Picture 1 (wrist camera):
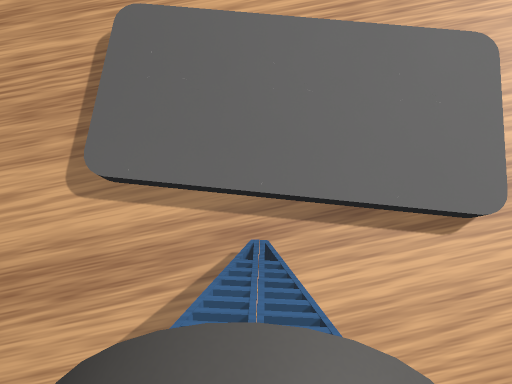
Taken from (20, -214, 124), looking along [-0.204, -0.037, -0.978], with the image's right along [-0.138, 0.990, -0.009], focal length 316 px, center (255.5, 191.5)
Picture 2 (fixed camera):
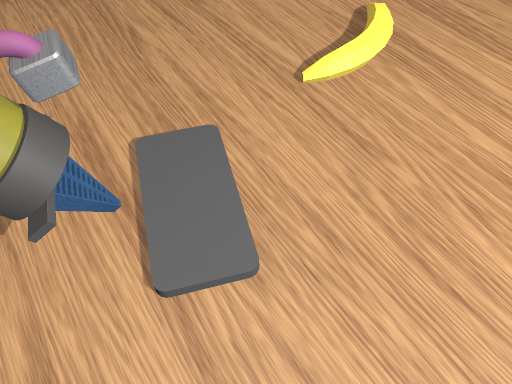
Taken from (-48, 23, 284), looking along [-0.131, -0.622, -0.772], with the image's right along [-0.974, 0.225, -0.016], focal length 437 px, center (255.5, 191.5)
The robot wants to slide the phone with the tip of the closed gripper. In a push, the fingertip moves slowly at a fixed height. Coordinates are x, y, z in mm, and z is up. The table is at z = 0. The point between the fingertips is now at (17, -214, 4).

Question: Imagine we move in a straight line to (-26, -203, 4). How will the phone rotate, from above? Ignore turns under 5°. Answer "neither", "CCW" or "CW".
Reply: CCW
